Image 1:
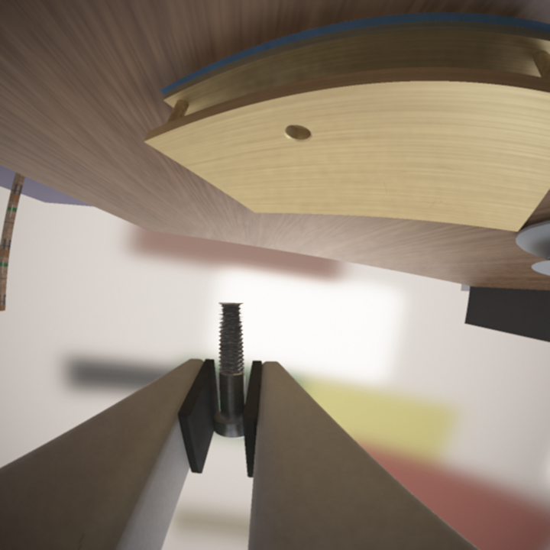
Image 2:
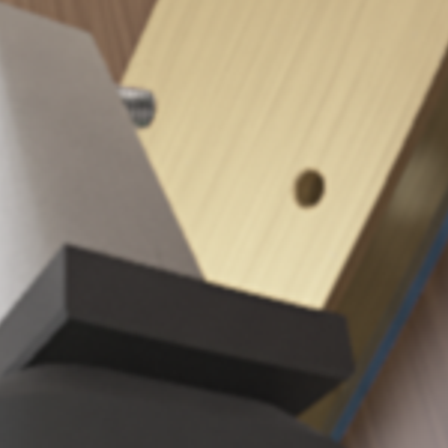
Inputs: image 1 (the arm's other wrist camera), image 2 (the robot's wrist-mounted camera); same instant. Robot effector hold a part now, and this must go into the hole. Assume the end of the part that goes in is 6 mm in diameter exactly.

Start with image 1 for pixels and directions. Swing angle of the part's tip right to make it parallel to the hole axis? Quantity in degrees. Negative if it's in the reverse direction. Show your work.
Tip at (231, 302)
30 mm back along its center line: (233, 428)
If it were straight, that would be at (207, 424)
The difference has a component of 26.5 px right
At about 4.25 px/mm, that's 26.5 / 4.25 = 6.2 mm
Its back end leans asin(6.2 / 30) = 12° that way, so its tip points left
=> 12

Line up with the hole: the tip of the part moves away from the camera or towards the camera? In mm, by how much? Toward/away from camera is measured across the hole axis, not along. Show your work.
Image 1: tip at (231, 302), hole at (297, 133)
Image 2: tip at (146, 109), hole at (308, 188)
Let g be the gap along the axis, d the offset away from image 1's camera, and s the offset to the right in image 1
s ≈ -6.3 mm
In image 1 it looks 37.1 mm out along the axis: 0.82 g + 0.57 d + 0.03 s = 37.1
In image 2 it looks -5.0 mm across the axis (down is positive): -0.77 d + 0.64 s = -5.0
Solving: g = 44.6 mm, d = 1.3 mm
=> Towards, 1.3 mm
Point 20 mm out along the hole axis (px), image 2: (232, 168)
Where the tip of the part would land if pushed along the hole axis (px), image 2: (333, 163)
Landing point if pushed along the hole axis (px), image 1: (273, 130)

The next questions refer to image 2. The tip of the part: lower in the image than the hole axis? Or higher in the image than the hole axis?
Higher

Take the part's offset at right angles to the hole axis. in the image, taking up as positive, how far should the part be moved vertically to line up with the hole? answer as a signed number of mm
-5.1 mm
